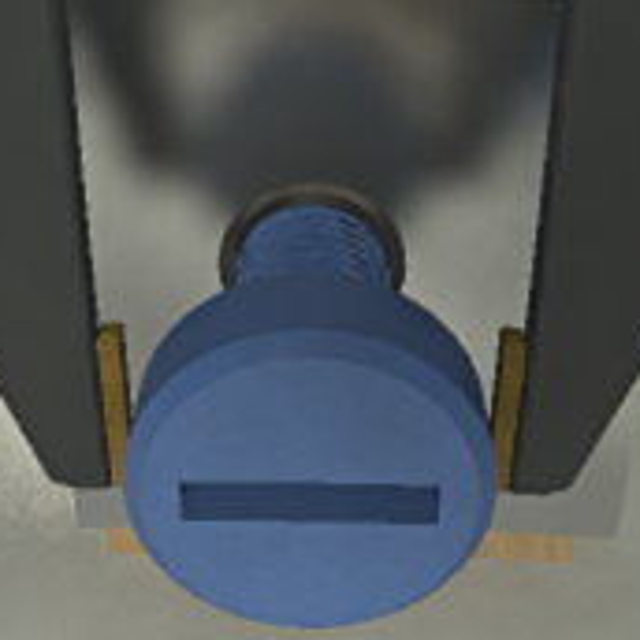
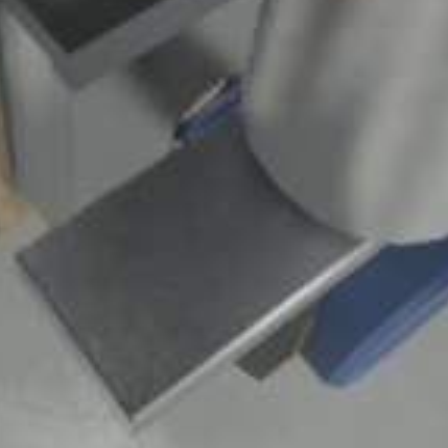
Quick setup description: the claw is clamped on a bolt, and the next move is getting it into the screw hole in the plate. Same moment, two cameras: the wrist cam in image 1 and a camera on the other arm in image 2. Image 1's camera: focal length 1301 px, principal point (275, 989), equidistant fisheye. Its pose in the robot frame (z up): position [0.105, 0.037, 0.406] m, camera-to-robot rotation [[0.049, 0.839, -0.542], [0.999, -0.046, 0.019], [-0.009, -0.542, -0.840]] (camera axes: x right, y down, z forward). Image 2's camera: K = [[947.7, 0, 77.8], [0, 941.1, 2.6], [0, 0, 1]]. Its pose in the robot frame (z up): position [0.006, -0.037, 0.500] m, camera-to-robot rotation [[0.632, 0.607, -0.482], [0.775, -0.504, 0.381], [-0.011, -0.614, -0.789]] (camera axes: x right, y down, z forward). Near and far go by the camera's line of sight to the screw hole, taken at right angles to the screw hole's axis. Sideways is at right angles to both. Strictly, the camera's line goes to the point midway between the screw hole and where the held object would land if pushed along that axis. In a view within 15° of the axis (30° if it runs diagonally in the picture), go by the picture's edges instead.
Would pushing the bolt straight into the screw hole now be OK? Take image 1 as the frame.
Yes. It's lined up and straight, so slide it straight in.
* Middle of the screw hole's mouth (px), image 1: (312, 266)
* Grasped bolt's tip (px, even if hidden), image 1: (312, 268)
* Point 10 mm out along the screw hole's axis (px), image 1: (312, 298)
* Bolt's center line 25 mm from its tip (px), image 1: (311, 357)
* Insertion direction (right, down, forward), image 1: [0.02, -0.84, 0.54]
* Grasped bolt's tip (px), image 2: (216, 114)
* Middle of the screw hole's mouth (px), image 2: (216, 113)
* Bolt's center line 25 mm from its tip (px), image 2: (298, 203)
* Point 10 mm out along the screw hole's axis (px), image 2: (247, 147)
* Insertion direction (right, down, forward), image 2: [-0.58, -0.64, 0.51]
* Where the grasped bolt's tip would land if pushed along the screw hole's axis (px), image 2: (216, 113)
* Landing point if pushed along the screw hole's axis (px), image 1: (312, 267)
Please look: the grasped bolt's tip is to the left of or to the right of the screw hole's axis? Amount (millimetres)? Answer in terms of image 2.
0.1 mm left
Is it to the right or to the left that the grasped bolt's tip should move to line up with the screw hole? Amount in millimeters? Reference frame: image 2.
0.1 mm right
